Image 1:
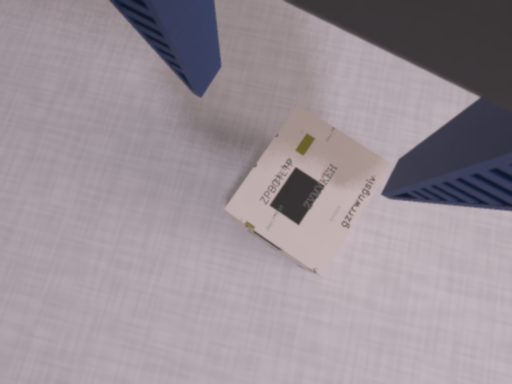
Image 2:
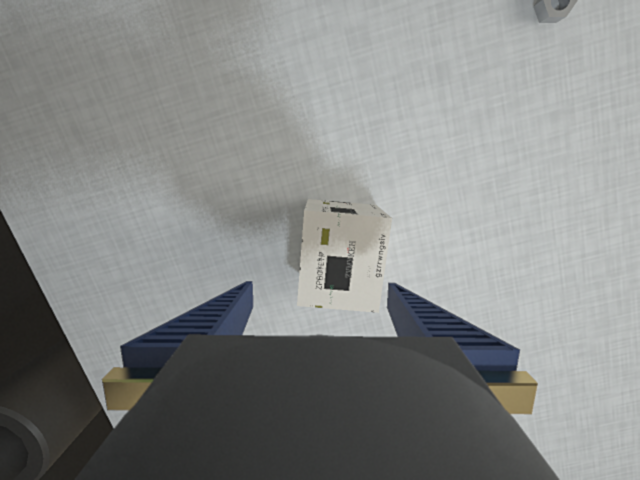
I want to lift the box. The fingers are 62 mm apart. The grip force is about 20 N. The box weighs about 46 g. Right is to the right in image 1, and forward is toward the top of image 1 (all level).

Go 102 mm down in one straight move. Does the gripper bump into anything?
Yes
